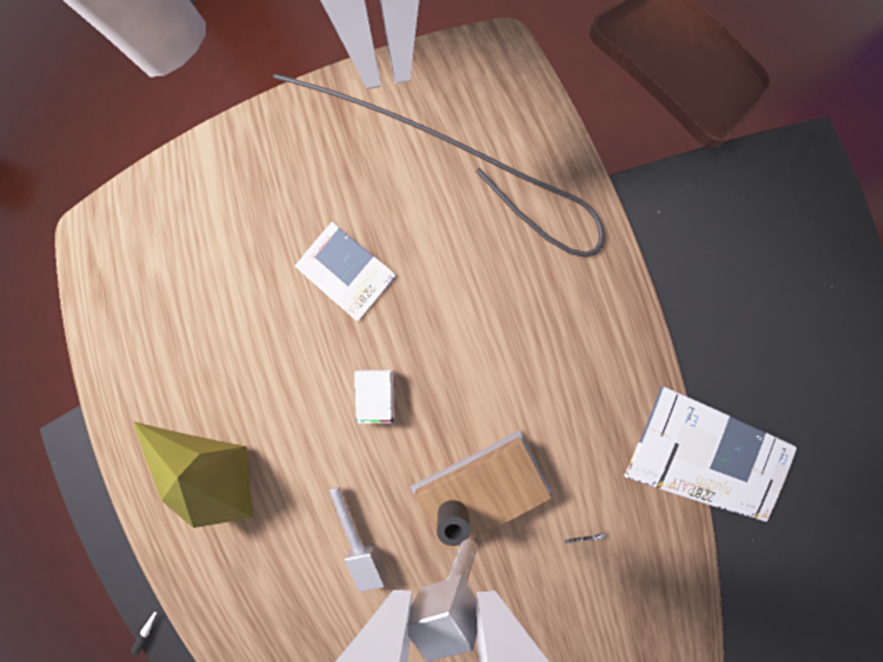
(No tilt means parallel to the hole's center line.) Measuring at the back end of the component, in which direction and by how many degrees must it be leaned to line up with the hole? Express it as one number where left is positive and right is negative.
-10.8°
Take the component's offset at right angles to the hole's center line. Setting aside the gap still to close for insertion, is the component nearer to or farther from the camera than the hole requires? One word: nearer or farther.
nearer
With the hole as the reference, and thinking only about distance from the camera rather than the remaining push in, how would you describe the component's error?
Closer to the camera than the target
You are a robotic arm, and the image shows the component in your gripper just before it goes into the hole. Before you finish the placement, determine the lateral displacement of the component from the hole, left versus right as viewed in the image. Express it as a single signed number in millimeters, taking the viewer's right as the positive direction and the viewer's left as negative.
+7.0 mm
